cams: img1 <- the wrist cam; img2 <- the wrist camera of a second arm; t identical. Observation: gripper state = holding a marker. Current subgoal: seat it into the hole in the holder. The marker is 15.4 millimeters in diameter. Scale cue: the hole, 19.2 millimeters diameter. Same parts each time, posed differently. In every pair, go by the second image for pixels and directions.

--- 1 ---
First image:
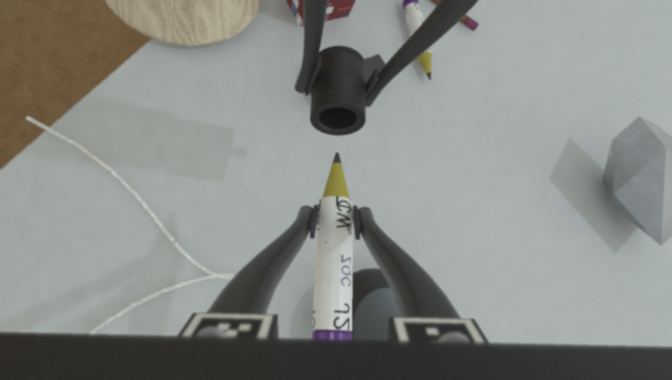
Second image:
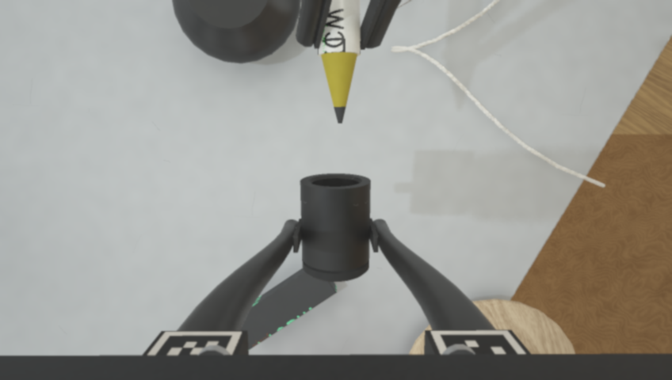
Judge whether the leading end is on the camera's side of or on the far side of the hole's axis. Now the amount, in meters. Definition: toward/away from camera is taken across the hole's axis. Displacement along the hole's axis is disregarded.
0.0063 m to the camera's side

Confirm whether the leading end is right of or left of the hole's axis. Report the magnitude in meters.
0.0019 m right

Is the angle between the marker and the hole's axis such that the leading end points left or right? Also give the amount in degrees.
1° right
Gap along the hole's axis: 0.0231 m

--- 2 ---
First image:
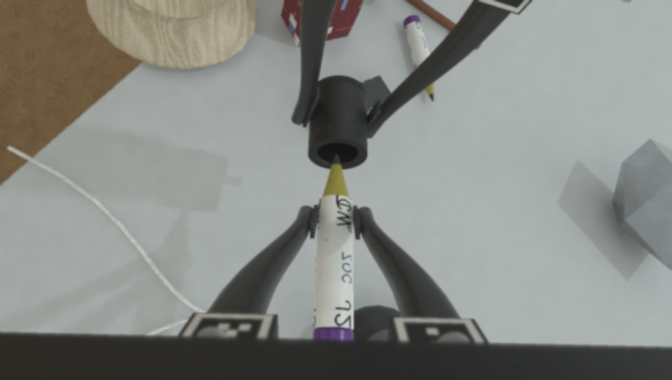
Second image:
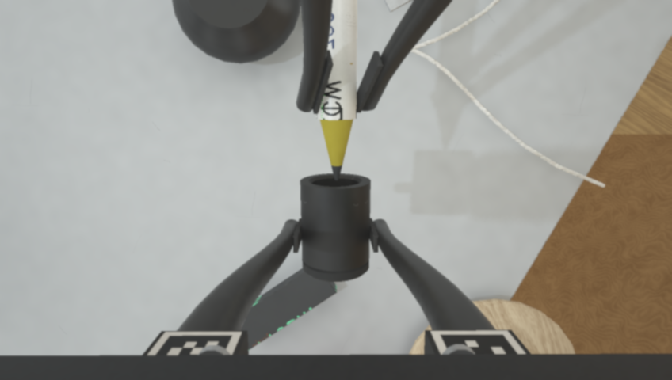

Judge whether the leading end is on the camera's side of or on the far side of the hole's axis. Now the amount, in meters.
0.0000 m

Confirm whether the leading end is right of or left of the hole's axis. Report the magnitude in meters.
0.0006 m right

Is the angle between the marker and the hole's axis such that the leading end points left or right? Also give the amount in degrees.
0°
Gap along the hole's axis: 0.0002 m

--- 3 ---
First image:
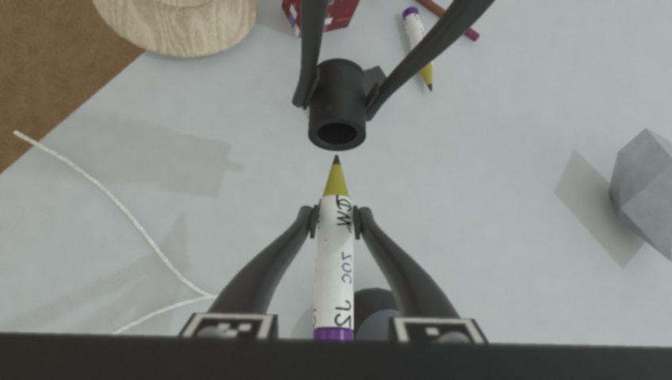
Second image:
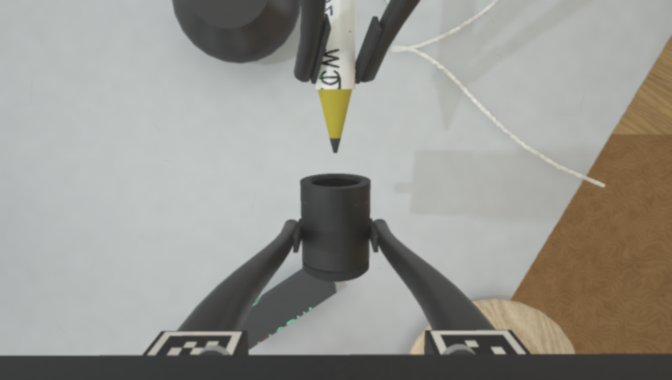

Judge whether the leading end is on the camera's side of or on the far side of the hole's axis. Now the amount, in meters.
0.0000 m

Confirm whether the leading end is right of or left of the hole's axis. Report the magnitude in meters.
0.0000 m

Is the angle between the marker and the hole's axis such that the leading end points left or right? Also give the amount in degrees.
0°
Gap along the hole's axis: 0.0111 m

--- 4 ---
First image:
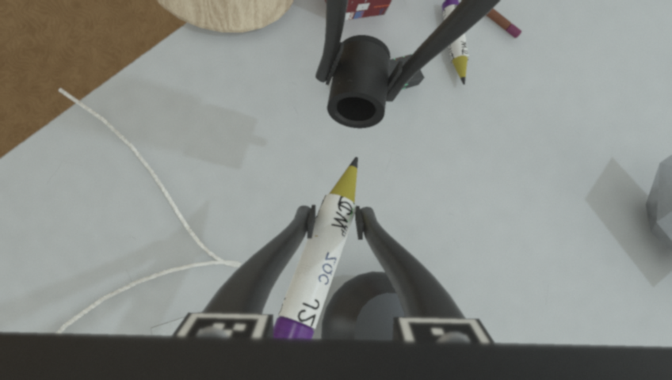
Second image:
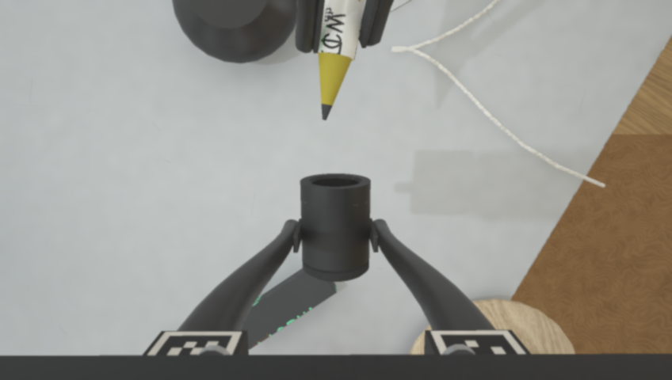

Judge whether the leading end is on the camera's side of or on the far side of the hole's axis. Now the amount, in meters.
0.0028 m to the far side

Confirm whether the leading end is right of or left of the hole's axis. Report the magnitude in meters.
0.0042 m left

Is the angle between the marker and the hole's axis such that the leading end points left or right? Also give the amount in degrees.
10° left
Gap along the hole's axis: 0.0238 m

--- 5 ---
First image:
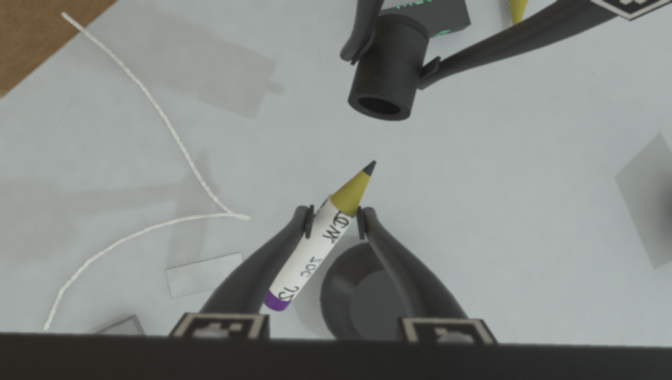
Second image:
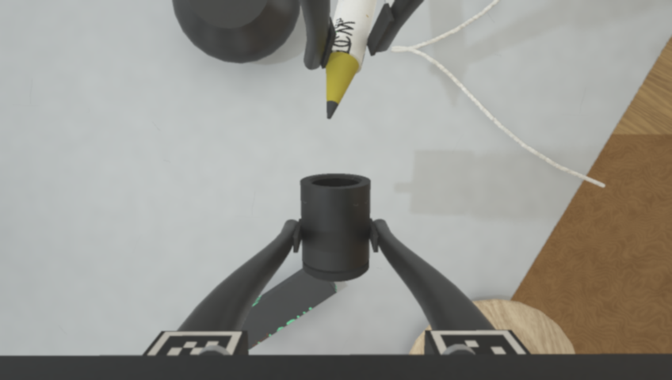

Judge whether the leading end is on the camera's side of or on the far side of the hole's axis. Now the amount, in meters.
0.0077 m to the camera's side

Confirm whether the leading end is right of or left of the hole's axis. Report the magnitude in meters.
0.0023 m left

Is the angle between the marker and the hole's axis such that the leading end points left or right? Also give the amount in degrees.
12° left
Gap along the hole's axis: 0.0252 m

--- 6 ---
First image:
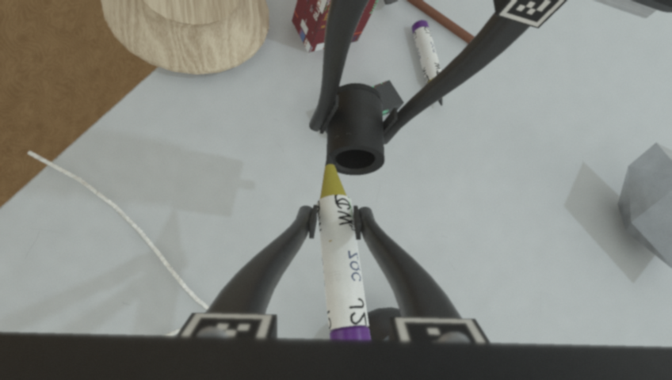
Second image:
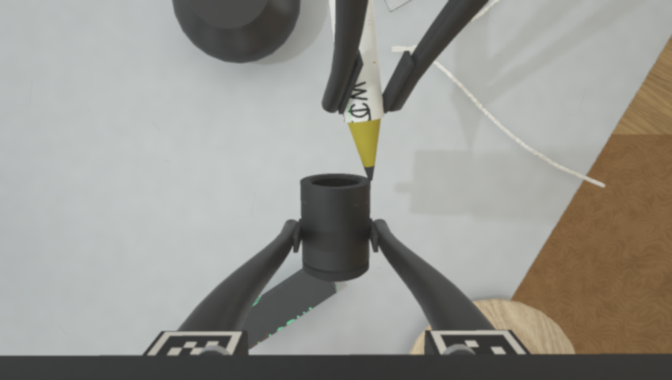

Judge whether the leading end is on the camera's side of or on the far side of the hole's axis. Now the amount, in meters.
0.0007 m to the camera's side

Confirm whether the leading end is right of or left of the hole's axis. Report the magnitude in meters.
0.0141 m right

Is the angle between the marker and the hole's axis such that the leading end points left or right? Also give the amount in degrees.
7° right
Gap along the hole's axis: 0.0002 m
